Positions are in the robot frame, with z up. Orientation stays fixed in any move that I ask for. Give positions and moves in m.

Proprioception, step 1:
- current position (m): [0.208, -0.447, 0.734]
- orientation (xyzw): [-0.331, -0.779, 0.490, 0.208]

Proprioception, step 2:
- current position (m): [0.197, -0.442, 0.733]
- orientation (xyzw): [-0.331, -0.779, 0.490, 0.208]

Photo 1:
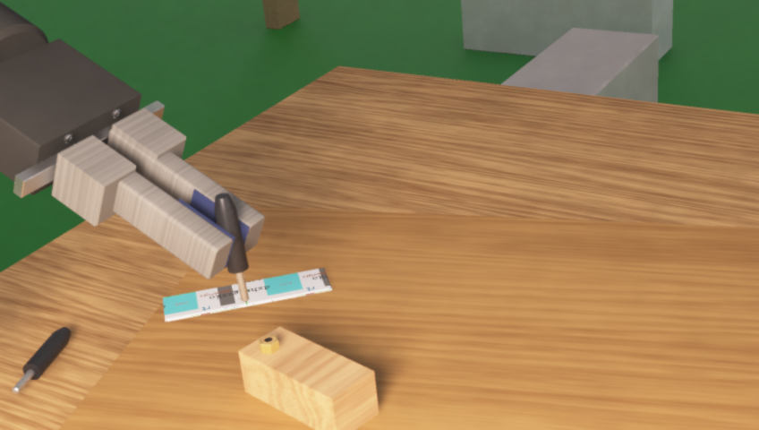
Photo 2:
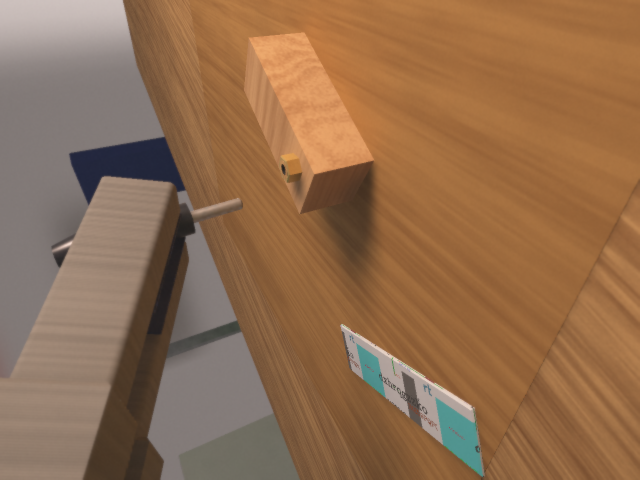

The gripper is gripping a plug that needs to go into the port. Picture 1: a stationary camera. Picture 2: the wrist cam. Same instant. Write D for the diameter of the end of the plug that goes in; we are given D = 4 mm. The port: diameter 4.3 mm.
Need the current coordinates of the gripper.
[0.197, -0.442, 0.733]
